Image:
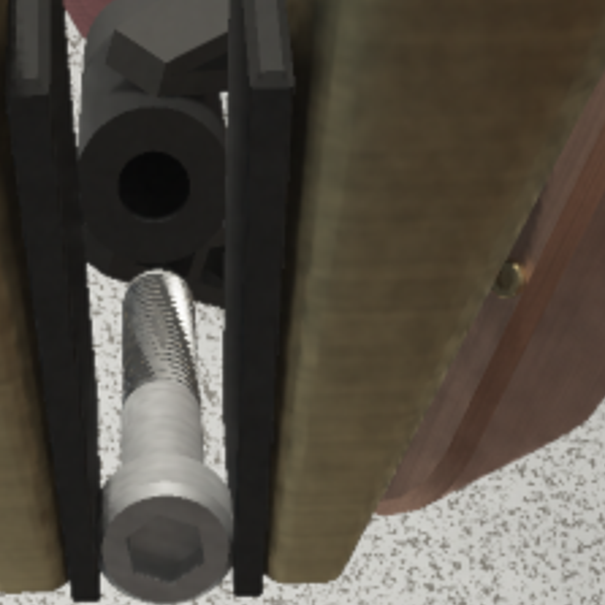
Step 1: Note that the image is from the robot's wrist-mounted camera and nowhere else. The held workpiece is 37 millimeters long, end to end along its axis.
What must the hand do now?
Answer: It's lined up and straight, so push it straight in.
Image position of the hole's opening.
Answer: [153, 187]
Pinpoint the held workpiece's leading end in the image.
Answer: [158, 303]
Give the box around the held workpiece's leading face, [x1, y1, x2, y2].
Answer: [123, 269, 193, 335]
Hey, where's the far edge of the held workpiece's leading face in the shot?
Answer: [159, 335]
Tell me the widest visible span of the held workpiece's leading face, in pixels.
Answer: 70 px
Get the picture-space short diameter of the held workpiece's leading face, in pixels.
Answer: 66 px
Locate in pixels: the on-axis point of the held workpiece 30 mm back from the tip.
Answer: [163, 491]
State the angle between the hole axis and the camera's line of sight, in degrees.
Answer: 21°
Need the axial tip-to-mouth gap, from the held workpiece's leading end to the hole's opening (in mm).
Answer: 24.7 mm
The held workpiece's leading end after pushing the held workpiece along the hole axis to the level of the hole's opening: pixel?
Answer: [154, 189]
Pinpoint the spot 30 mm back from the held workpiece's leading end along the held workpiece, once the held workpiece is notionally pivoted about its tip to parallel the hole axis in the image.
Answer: [165, 496]
